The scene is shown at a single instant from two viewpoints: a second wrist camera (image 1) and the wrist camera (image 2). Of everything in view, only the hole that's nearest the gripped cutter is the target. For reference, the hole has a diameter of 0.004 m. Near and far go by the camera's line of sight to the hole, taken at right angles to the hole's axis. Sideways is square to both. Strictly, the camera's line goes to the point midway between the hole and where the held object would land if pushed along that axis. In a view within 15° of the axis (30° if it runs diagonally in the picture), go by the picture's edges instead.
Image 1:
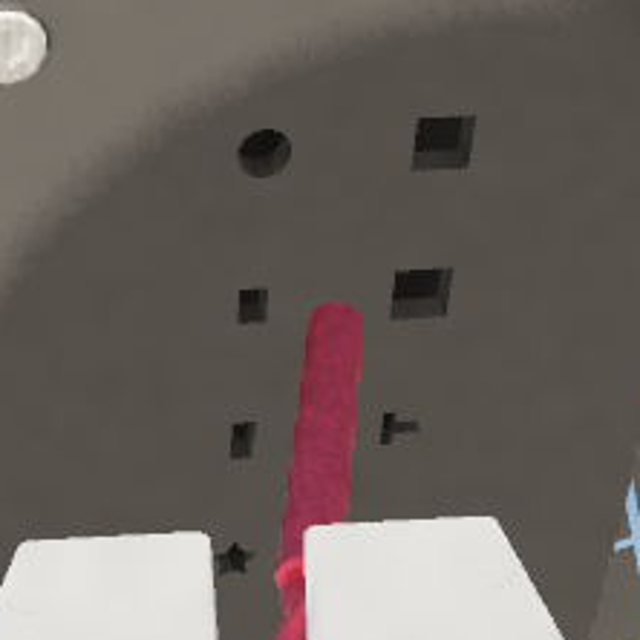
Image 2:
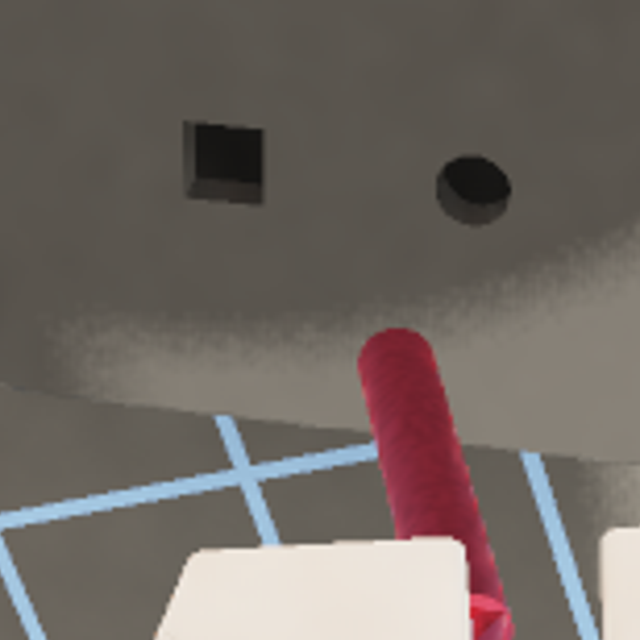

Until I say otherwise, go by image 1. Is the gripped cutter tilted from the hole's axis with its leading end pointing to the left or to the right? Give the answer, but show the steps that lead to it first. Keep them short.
Leading end at (335, 321)
20 mm back along its center line: (312, 539)
If it were straight, that would be at (421, 531)
The difference has a component of 103.6 px to the left
At about 18.21 px/mm, that's 103.6 / 18.21 = 5.7 mm
Its tail end leans asin(5.7 / 20) = 17° that way, so its leading end points to the right
=> Right

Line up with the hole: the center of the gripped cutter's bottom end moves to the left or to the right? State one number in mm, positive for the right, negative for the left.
-0.2

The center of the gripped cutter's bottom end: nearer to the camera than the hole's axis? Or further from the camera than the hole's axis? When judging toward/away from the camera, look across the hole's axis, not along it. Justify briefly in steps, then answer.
Image 1: leading end at (335, 321), hole at (264, 153)
Image 2: leading end at (395, 359), hole at (473, 191)
Let g be the gap along the axis, d the offset away from image 1's camera, and s the offset to the right in image 1
s ≈ 0.2 mm
In image 1 it looks 11.4 mm out along the axis: 0.55 g + 0.84 d = 11.4
In image 2 it looks 8.3 mm out along the axis: 0.43 g - 0.7 d + 0.57 s = 8.3
Solving: g = 19.9 mm, d = 0.5 mm
=> Further
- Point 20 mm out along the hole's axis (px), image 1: (330, 317)
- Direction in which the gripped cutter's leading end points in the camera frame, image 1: [0.12, -0.67, 0.73]
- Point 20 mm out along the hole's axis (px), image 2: (403, 371)
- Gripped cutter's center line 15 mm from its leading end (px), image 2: (438, 524)
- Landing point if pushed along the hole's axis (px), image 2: (465, 181)
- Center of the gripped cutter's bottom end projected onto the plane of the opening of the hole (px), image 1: (269, 159)

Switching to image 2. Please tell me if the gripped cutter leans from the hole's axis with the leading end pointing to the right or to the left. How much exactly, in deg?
Left, 16°

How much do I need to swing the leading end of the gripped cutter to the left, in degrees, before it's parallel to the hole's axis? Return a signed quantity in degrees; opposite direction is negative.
-16
